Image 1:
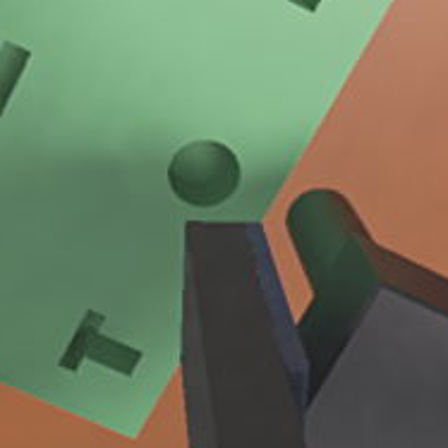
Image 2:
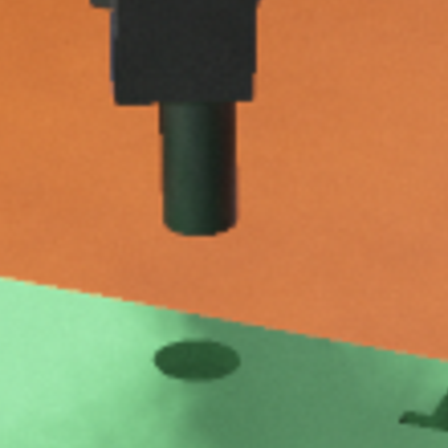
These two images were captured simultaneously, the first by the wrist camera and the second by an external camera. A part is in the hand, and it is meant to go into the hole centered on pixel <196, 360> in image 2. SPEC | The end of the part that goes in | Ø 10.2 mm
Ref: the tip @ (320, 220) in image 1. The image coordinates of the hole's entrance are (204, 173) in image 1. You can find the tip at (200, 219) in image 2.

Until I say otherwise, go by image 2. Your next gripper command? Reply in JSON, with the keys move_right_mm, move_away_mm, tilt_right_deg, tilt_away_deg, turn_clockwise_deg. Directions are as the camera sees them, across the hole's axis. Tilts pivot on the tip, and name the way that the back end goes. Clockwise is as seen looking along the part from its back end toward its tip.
{"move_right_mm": -0.1, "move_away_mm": -16.0, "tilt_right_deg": 3, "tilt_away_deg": 1, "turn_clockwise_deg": 0}
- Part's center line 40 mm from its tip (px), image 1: (403, 382)
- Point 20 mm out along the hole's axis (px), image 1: (216, 232)
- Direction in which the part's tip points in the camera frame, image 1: [0.01, -0.21, 0.98]
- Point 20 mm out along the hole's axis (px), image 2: (200, 225)
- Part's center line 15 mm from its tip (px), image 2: (197, 118)
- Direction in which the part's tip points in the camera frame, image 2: [0.08, 0.82, 0.57]
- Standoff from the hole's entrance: 12.9 mm
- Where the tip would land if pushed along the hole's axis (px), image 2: (198, 304)
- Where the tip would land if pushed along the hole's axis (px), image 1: (302, 183)
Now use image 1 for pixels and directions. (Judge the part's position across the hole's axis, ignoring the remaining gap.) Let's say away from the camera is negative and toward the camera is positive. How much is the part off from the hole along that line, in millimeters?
-7.0 mm
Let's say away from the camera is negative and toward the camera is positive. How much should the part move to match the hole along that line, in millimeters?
+7.0 mm
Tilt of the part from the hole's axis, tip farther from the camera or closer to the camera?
Farther
